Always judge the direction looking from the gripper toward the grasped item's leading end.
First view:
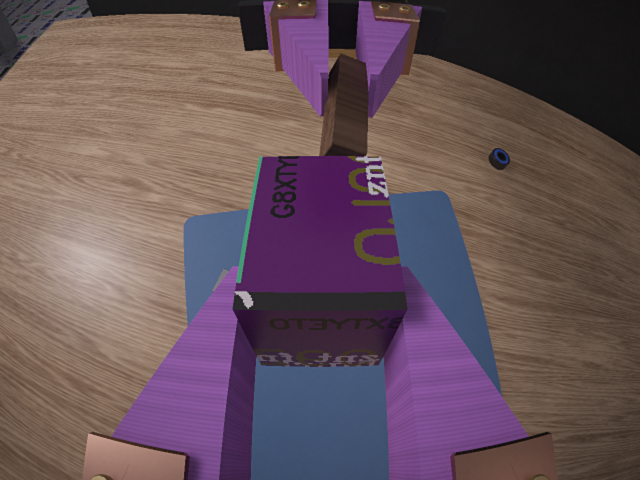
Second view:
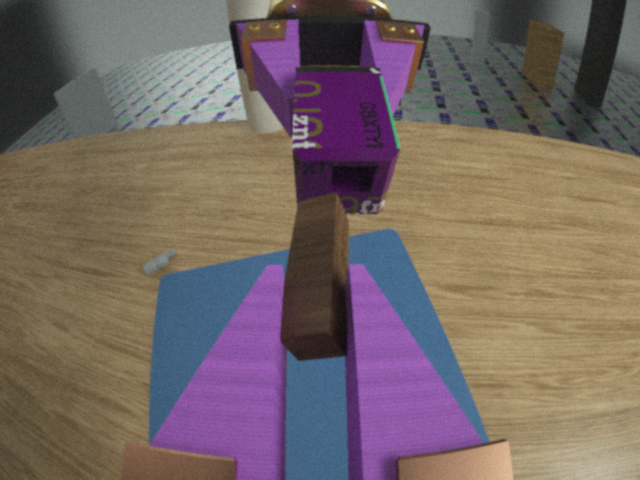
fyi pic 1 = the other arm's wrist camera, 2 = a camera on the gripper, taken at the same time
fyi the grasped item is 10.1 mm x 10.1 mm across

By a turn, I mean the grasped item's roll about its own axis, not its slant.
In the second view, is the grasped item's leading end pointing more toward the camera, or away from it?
Away
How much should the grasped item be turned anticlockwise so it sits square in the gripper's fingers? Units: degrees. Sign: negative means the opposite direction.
-21
